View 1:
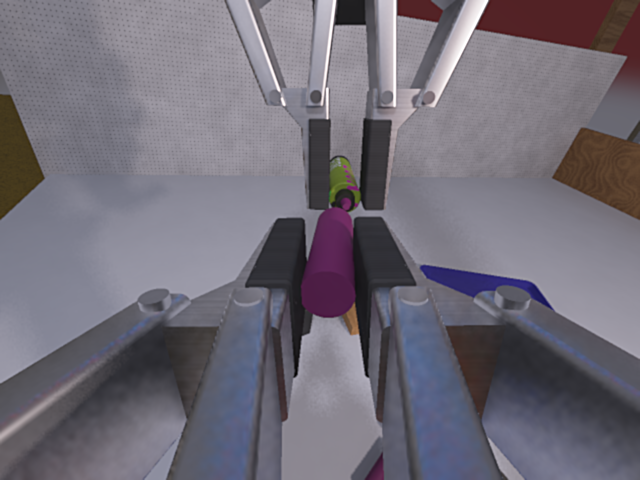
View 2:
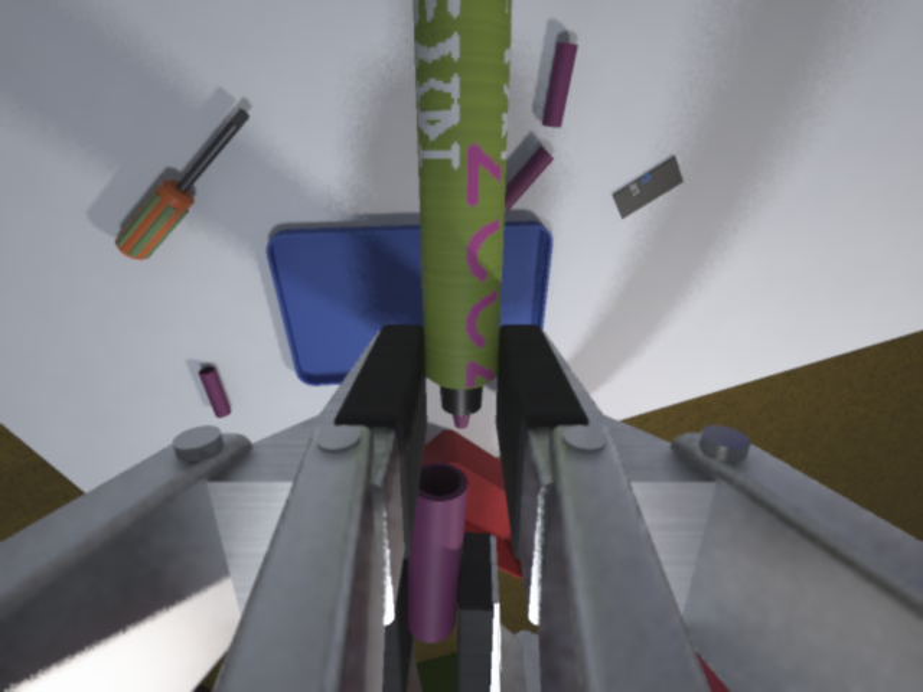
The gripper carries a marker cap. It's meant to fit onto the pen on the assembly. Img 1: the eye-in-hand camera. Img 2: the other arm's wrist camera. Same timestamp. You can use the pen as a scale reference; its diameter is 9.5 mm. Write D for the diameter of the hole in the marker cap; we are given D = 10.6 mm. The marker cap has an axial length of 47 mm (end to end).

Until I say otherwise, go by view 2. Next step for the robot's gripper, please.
Swing the marker cap's tail end 3° to the right, pivoting on its leading end. Move the marker cap 5.1 mm to the right and 1.9 mm toward the viewer. Then push it straight on.
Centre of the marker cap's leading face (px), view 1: [334, 224]
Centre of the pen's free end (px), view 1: [346, 206]
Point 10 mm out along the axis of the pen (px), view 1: [347, 214]
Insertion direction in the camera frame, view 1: [0.02, -0.41, 0.91]
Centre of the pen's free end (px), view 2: [461, 425]
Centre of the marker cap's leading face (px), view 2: [439, 479]
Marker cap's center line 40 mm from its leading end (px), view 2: [432, 599]
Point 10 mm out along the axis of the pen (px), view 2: [461, 463]
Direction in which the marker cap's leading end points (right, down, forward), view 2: [0.06, -0.92, -0.38]
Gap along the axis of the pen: 16.1 mm
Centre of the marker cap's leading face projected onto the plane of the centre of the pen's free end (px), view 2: [437, 420]
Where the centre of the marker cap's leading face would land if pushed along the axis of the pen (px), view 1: [334, 210]
